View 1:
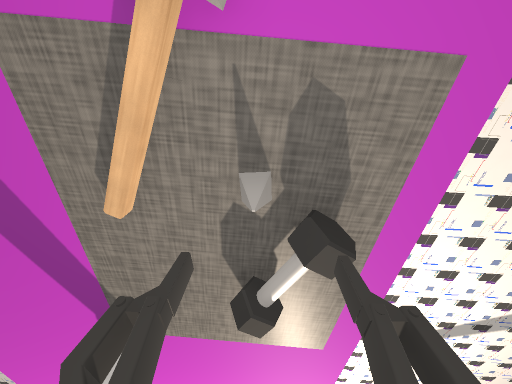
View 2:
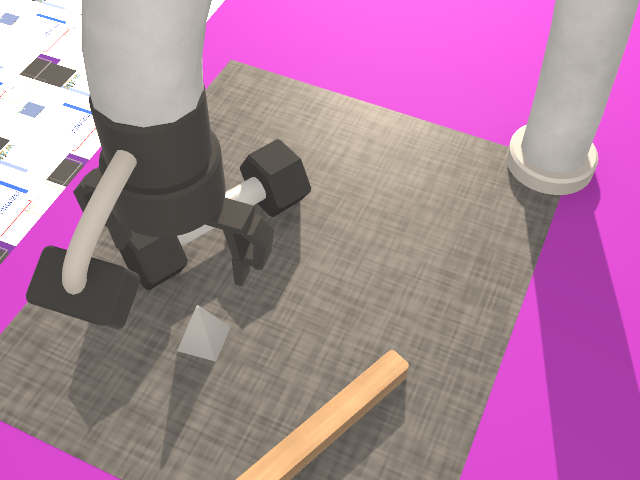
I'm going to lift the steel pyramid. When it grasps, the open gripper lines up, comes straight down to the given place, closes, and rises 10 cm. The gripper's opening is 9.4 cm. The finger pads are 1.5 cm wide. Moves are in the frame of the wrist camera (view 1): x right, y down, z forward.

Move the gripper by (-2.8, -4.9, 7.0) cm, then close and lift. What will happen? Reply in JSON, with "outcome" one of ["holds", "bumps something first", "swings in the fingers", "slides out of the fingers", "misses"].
{"outcome": "holds"}

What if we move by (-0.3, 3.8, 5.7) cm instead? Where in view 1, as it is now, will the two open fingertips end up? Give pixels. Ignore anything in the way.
(209, 278) and (306, 280)

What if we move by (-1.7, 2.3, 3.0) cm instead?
(184, 274) and (298, 278)

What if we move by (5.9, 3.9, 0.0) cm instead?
(280, 319) and (427, 324)

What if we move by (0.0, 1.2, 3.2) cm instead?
(205, 260) and (318, 263)

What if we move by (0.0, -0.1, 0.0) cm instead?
(192, 259) and (335, 262)

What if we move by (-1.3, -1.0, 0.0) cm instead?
(172, 245) and (315, 248)

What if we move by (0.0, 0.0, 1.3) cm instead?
(198, 254) and (327, 257)

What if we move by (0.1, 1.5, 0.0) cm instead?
(194, 282) and (338, 287)
